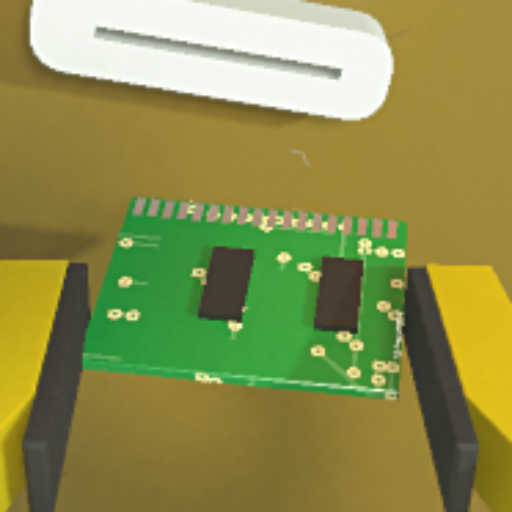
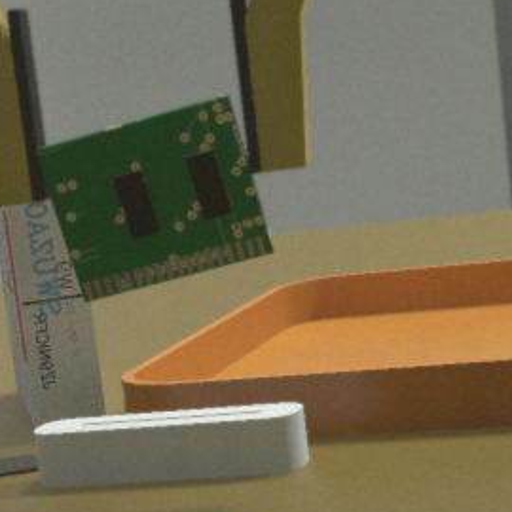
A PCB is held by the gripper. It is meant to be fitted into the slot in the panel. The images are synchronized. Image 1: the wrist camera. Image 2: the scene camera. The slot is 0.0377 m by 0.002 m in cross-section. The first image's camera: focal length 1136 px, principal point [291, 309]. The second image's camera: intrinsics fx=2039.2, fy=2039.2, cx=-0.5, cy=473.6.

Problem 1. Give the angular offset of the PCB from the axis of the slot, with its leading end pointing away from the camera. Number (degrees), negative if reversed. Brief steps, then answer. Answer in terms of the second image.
If it were straight, the PCB would be seen about 83° from end-on
It's seen about 72° from end-on
Its rear end leans 83 - 72 = 11° closer to the camera, so its leading end points farther from the camera
=> 11

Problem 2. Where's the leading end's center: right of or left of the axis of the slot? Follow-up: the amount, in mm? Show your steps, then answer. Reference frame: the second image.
Leading end at [178, 277], slot at [169, 418]
Gap along the axis ≈ 29.2 mm
Pushed straight in, it lands at [197, 427]
Its miss has a component of 26.7 px right
Scale that way ≈ 5.12 px/mm
Offset = 26.7 / 5.12 = 5.2 mm
=> right, 5.2 mm

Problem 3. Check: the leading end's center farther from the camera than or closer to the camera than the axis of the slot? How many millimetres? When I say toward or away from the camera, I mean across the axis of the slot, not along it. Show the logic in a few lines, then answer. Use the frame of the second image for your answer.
The second image: leading end at [178, 277], slot at [169, 418]
The first image: leading end at [269, 212], slot at [219, 53]
Let g be the gap along the axis, d the offset away from the second image's camera, and s the offset to the right in the second image
s ≈ 5.2 mm
In the second image it looks 26.3 mm out along the axis: 0.98 g + 0.18 d = 26.3
In the first image it looks 20.7 mm out along the axis: 0.32 g - 0.93 d - 0.16 s = 20.7
Solving: g = 29.2 mm, d = -13.1 mm
=> closer, 13.1 mm

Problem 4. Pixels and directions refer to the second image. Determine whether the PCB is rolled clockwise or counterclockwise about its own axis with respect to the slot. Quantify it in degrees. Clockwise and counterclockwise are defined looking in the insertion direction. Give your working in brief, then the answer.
Across its leading end, its midline runs from [85, 301] to [274, 251]
Matched to the slot, that would run from [88, 296] to [272, 257]
So it's rolled about 9° counterclockwise
=> counterclockwise, 9°

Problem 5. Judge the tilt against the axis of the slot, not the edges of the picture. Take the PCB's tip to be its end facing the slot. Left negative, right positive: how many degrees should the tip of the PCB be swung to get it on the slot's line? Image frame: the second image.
-10°
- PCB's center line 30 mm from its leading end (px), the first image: [238, 372]
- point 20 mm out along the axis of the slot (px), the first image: [218, 101]
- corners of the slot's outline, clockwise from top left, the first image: [94, 25], [342, 68], [339, 80], [93, 38]
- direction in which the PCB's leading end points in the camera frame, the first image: [0.11, -0.69, 0.72]
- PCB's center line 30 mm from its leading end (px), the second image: [132, 129]
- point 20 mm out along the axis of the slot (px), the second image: [157, 319]
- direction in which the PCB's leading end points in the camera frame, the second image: [0.32, 0.88, 0.36]
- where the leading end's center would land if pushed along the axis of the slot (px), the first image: [263, 129]

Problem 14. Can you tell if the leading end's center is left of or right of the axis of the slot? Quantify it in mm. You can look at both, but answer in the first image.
right, 6.6 mm

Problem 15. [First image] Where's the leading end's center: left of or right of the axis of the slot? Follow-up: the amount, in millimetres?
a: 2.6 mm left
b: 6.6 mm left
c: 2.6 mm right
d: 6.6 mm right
d

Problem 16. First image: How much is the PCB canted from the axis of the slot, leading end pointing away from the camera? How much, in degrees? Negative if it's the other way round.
-12

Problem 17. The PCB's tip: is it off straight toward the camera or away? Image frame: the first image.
Toward, by 12°.
